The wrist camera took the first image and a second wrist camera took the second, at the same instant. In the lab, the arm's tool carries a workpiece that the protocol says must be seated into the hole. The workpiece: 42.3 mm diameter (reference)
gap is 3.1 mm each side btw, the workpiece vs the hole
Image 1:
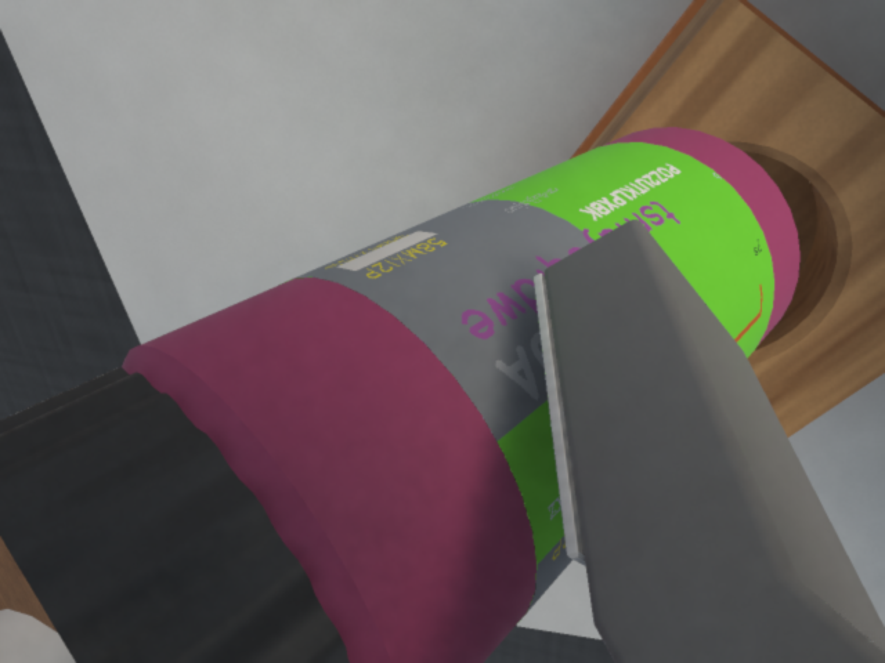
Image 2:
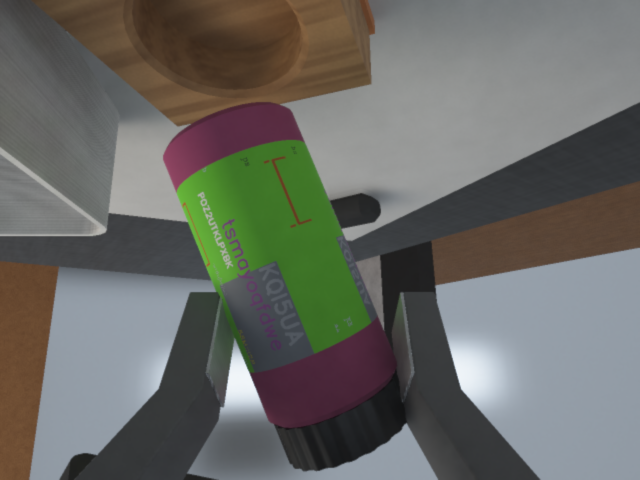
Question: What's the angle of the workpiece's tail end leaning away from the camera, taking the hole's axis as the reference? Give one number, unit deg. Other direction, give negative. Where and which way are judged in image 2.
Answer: 10
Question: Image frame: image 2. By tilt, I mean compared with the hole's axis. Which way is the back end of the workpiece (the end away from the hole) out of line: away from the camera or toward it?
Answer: Away from the camera
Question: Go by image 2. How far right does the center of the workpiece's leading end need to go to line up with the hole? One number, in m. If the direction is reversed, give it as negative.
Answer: -0.0048
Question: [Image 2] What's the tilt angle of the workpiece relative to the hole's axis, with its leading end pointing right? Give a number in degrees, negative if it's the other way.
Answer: -26
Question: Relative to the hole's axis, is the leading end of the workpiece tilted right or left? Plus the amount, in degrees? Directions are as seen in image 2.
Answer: left, 26°
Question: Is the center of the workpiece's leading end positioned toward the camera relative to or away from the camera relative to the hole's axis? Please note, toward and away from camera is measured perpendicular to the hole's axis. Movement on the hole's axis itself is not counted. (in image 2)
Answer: away
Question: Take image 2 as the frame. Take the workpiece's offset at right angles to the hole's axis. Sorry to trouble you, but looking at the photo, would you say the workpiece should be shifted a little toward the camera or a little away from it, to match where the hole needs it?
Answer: toward
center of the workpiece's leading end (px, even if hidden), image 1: (670, 248)
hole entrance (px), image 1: (707, 268)
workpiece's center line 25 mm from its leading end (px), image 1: (595, 303)
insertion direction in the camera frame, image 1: [0.26, -0.50, 0.83]
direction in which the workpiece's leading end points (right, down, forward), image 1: [0.68, -0.41, 0.61]
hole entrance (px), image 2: (219, 42)
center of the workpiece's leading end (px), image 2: (227, 133)
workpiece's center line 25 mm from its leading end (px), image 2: (258, 206)
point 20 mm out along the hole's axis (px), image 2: (214, 99)
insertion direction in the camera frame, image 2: [0.00, -0.94, 0.33]
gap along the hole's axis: 0.0209 m
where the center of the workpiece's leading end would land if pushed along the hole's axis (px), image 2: (232, 78)
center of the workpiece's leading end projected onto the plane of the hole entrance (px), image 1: (666, 208)
